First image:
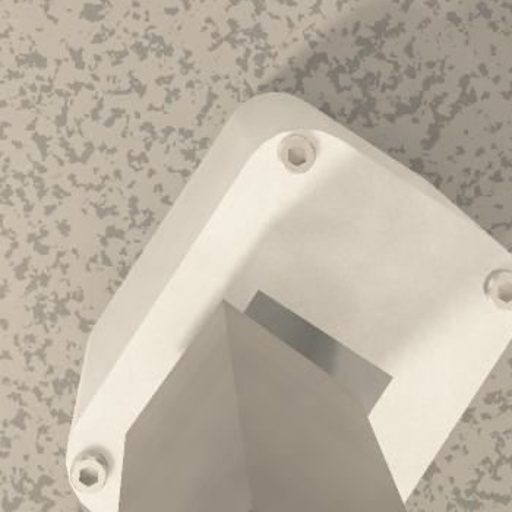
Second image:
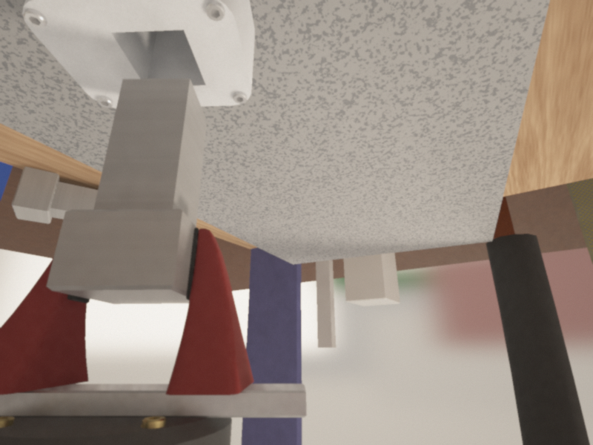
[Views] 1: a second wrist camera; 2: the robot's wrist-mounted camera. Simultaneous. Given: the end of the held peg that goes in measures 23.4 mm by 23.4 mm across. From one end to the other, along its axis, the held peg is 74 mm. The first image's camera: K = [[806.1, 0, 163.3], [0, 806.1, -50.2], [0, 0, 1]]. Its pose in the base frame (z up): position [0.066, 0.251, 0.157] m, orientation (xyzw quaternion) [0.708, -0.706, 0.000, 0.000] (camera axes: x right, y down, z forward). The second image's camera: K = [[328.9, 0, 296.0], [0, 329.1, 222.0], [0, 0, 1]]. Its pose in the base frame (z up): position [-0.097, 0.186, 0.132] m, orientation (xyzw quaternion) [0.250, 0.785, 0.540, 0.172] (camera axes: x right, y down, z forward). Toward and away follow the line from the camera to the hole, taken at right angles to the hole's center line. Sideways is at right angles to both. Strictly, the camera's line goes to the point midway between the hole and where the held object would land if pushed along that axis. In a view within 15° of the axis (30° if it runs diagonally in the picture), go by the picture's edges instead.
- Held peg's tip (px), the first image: [242, 414]
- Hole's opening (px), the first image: [282, 400]
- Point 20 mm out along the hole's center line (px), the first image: [304, 487]
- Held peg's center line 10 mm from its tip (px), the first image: [248, 460]
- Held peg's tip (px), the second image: [168, 101]
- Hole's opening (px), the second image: [162, 61]
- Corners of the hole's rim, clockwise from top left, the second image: [111, 32], [183, 29], [206, 85], [145, 87]
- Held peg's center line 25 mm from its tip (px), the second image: [159, 158]
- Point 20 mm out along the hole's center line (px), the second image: [154, 104]
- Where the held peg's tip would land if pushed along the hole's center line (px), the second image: [172, 78]
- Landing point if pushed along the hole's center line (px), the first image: [234, 372]

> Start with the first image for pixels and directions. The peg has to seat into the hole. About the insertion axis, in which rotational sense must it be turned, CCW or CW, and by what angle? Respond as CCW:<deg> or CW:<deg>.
CCW:2.4

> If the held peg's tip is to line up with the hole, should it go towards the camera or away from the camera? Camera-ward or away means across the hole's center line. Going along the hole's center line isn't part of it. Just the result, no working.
Away

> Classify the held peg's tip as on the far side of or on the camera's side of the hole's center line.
Camera's side

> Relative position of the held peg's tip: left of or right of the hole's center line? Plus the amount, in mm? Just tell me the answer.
6 mm left

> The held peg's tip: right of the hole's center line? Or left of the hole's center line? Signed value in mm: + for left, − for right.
6

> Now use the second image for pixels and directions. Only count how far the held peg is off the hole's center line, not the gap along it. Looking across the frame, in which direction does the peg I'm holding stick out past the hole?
To the right.

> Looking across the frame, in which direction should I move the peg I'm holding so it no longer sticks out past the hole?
To the left.
